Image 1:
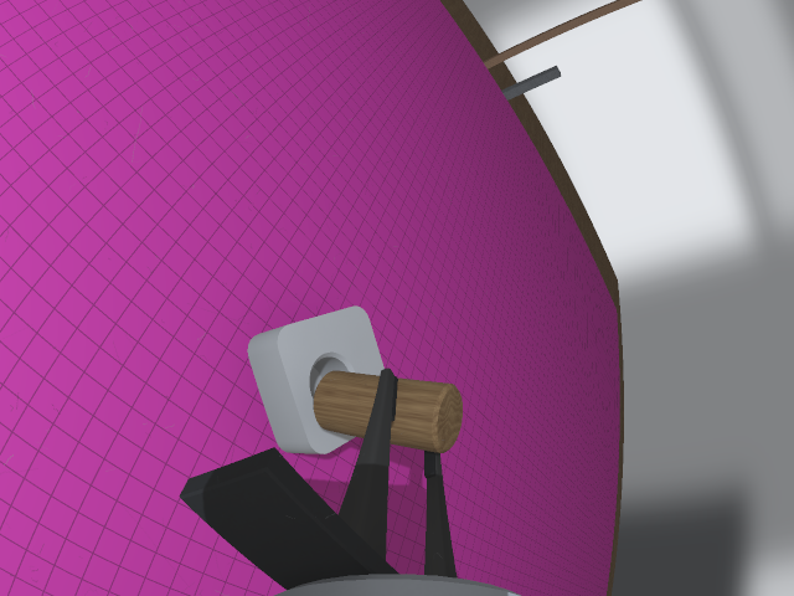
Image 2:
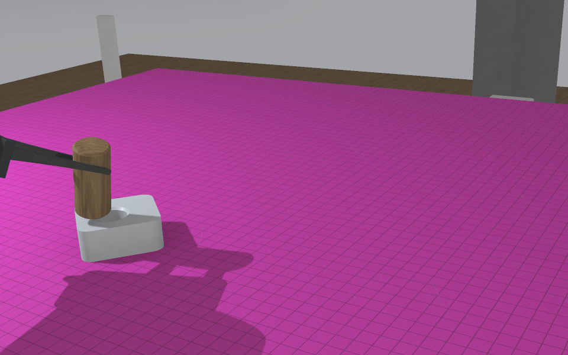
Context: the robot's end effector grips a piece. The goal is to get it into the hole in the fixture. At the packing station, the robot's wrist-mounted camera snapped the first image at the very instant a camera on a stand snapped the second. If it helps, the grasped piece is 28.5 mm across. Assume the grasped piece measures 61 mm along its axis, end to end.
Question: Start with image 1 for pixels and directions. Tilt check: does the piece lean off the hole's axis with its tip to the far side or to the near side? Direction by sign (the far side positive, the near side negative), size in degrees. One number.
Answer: -8.8
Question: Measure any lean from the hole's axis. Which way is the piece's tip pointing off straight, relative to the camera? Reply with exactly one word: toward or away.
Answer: toward
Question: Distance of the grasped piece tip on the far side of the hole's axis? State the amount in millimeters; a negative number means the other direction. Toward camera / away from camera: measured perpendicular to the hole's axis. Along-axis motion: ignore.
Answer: -10.9
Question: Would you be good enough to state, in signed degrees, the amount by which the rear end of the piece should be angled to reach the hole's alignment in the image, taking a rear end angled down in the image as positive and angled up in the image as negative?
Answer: -13.2°
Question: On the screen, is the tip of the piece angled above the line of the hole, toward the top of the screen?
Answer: Yes
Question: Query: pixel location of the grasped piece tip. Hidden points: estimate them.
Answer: [330, 400]
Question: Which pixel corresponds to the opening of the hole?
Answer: [334, 384]
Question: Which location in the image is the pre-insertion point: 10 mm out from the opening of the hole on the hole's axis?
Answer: [348, 382]
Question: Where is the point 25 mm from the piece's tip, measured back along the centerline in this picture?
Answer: [375, 407]
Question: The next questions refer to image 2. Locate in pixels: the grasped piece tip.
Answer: [93, 210]
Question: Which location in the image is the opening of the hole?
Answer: [109, 214]
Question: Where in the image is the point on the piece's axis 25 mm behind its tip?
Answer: [92, 184]
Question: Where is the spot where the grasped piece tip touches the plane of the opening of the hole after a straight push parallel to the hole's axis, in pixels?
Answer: [94, 218]
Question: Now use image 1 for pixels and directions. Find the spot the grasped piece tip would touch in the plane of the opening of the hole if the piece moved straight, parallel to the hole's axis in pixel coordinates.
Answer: [320, 401]
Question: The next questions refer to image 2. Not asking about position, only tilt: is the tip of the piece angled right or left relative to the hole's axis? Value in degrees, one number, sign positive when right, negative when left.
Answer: -5.6
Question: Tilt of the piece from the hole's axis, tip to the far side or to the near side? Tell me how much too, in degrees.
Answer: 14.8° to the far side
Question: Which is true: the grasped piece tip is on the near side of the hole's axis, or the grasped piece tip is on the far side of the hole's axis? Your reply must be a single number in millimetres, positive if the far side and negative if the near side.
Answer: -4.8
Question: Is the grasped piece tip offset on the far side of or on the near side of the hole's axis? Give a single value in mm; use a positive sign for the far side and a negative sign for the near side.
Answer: -4.8
